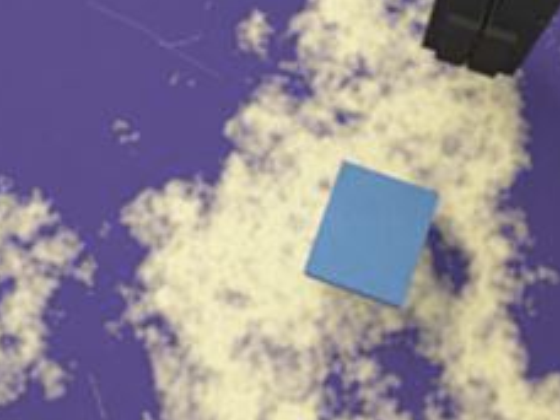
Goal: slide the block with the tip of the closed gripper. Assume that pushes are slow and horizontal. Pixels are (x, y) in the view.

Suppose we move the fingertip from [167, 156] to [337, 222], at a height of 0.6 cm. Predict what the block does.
It slides along with almost no turn.
